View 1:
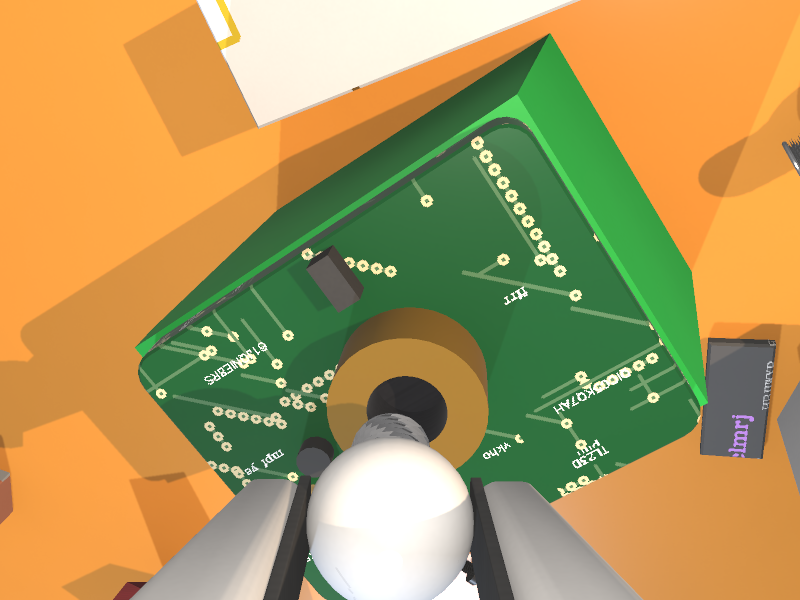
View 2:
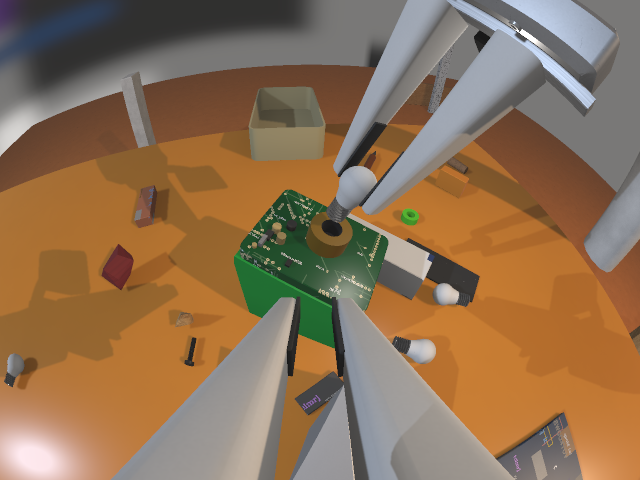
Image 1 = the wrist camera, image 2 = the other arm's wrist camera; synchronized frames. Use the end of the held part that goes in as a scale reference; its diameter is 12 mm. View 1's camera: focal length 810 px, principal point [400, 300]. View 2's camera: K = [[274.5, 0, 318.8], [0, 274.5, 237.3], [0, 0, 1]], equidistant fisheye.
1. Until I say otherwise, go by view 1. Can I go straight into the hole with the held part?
Not yet. Tilt the held part's back end 3.3 degrees left and 12.2 degrees to the far side, pivoting on its leading end. Move the held part 1.5 mm right and 0.9 mm to the near side. Then push it straight in.

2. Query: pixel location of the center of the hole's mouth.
[406, 412]

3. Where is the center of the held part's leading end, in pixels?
[391, 449]

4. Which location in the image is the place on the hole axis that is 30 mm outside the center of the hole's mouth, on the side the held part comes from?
[389, 528]

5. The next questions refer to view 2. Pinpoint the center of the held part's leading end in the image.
[334, 215]

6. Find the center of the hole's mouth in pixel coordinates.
[332, 228]

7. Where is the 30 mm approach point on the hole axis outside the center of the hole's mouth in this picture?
[348, 192]

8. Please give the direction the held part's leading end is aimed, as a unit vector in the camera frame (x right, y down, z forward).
[-0.45, 0.58, 0.68]

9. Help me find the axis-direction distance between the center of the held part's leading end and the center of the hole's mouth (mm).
10.2 mm

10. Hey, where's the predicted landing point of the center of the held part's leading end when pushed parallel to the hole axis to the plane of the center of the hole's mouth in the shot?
[329, 226]

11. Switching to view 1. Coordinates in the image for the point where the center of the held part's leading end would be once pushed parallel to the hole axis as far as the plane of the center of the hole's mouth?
[396, 415]
